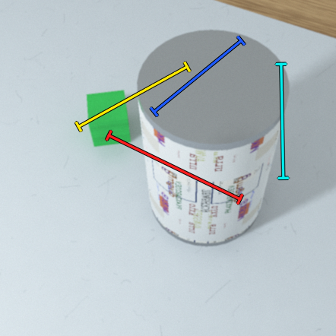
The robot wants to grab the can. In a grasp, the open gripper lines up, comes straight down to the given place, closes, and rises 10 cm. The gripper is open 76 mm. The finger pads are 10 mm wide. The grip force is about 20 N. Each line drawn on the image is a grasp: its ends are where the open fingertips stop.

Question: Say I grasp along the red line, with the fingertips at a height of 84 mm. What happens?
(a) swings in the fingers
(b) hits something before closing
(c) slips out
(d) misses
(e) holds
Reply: c
